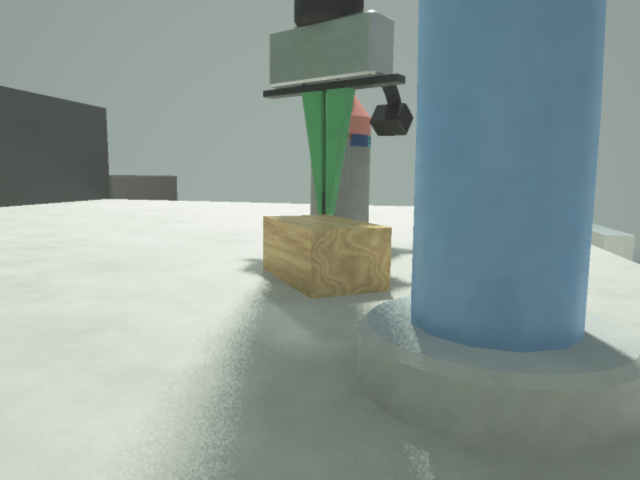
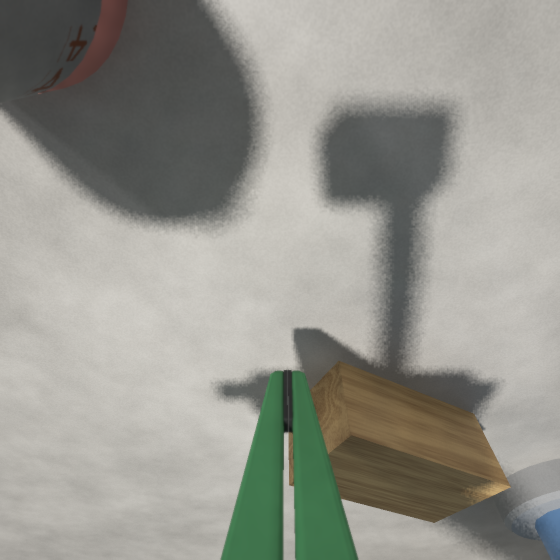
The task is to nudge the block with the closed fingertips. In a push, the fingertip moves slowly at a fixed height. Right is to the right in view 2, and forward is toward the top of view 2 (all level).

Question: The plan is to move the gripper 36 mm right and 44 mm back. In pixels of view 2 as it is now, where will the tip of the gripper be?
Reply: (370, 442)

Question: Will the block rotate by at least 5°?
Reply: No.
